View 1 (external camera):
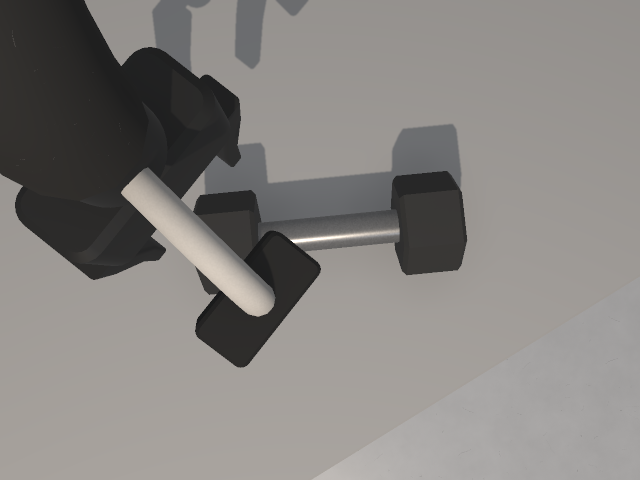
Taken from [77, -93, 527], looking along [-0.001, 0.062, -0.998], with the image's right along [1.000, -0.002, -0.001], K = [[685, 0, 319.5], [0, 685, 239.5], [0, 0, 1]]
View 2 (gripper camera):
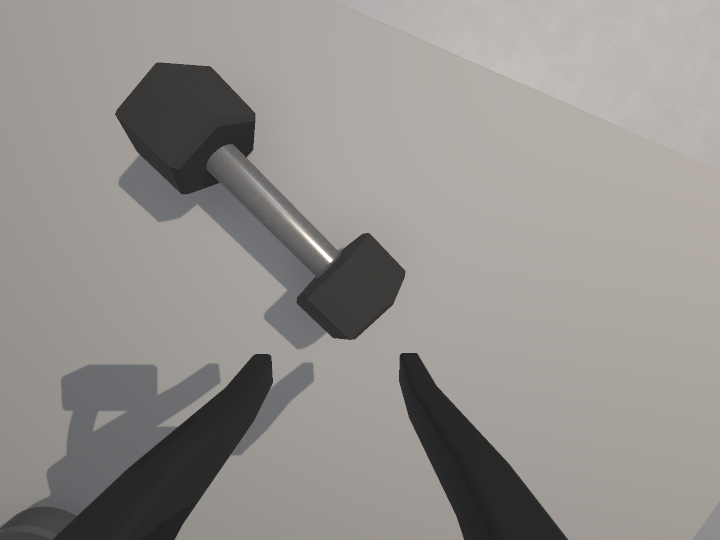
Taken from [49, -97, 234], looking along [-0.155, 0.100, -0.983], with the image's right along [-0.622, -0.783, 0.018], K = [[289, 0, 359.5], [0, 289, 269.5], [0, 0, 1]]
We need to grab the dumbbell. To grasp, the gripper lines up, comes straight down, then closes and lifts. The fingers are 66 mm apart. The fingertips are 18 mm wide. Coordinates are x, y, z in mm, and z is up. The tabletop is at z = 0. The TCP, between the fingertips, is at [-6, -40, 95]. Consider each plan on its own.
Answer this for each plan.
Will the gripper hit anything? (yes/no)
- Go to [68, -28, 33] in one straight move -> yes
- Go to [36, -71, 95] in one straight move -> no
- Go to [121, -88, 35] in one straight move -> yes
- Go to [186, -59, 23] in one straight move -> yes
